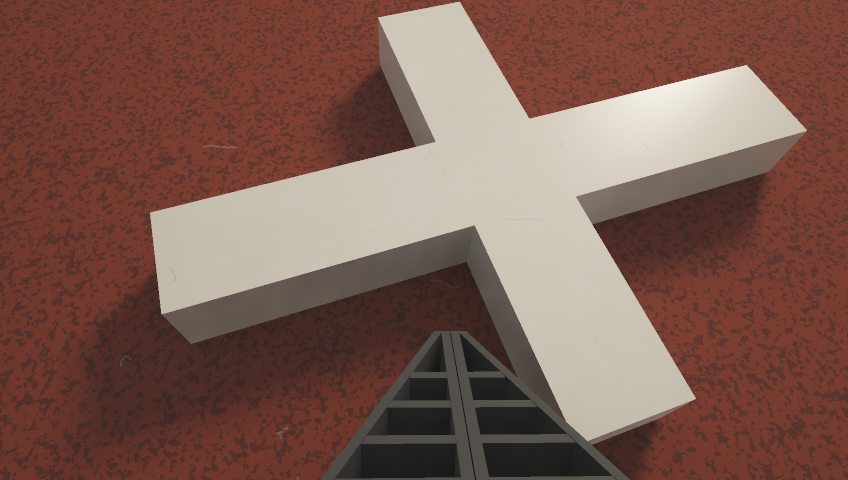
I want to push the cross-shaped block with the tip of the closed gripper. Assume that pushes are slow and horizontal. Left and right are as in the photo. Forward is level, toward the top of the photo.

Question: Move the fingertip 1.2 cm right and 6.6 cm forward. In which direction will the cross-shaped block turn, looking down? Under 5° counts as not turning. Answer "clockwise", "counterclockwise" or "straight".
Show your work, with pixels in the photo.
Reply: The push goes from (449, 353) to (484, 127).
In the photo, it goes mostly up.
The center of mass is at (498, 189).
The push's line passes left of the center of mass.
Pushing up, left of the center of mass, turns it clockwise.
Answer: clockwise

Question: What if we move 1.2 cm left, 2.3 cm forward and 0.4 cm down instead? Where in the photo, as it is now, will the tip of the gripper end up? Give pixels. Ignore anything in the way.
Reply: (397, 268)
